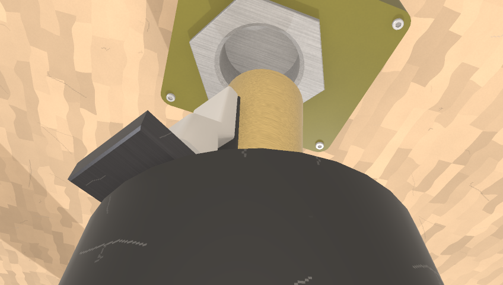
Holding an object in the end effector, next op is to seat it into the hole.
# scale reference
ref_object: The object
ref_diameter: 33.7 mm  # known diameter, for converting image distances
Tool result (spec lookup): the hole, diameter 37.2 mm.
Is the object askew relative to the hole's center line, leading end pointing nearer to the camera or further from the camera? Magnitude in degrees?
2° further
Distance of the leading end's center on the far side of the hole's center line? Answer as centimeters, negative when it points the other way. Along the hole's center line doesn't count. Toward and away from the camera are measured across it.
+0.61
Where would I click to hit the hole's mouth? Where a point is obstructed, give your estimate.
(258, 67)
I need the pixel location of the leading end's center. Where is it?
(263, 105)
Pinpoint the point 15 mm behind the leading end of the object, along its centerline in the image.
(259, 126)
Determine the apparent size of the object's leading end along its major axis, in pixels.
79
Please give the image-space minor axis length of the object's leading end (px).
67
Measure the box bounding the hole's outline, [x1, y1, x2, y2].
[218, 27, 299, 101]
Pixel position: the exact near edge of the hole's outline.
(263, 28)
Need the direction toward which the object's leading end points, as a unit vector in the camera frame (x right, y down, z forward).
[0.12, -0.62, 0.78]
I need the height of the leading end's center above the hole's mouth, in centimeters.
2.07
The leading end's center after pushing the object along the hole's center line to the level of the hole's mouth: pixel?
(265, 79)
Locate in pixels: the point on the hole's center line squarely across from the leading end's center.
(255, 91)
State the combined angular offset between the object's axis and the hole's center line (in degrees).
3
